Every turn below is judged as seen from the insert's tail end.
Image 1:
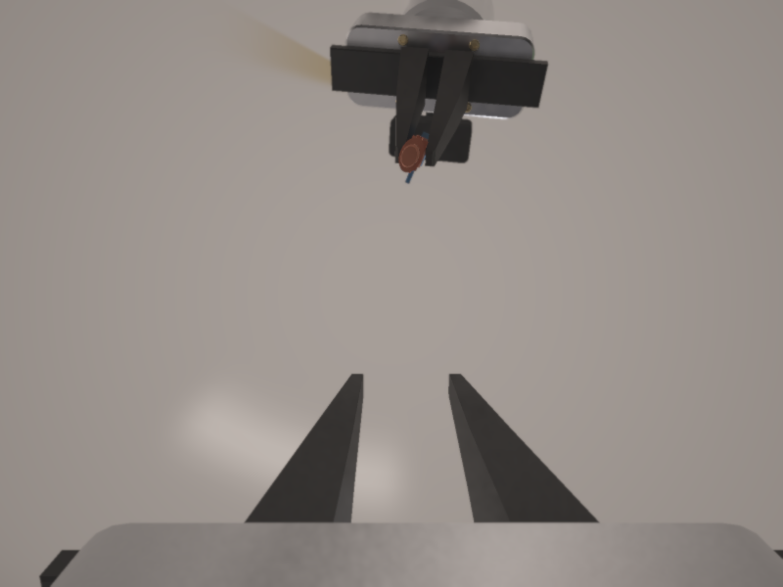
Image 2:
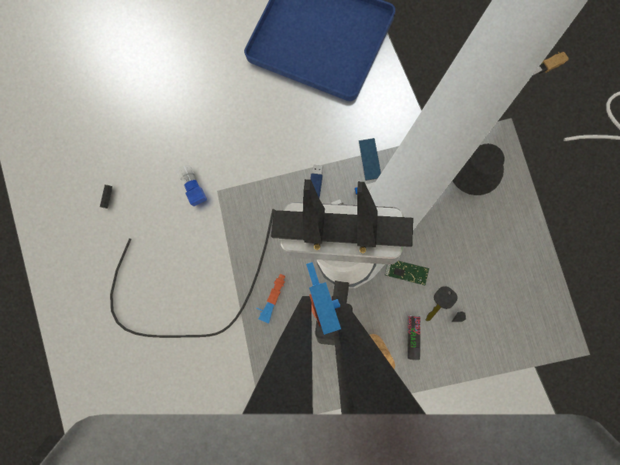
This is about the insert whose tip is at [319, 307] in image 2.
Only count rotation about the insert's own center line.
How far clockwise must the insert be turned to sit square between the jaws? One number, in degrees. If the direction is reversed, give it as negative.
18

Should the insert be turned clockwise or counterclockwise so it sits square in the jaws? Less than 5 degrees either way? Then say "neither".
clockwise
